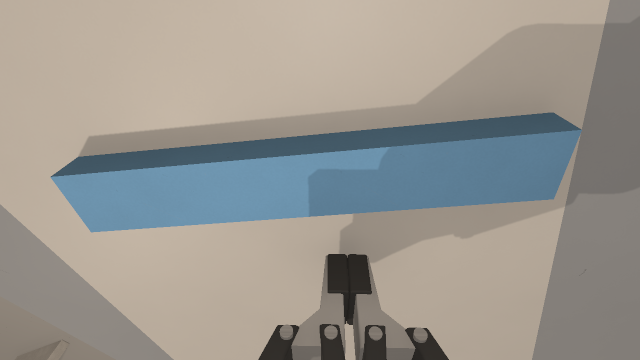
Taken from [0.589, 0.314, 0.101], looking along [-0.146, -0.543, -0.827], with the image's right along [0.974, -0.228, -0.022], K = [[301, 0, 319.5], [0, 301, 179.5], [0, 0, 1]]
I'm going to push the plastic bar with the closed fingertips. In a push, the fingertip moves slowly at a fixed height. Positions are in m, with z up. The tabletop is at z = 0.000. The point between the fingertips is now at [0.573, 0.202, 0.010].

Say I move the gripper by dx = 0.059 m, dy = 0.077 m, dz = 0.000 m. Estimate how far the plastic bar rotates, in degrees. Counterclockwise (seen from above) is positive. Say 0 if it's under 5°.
29
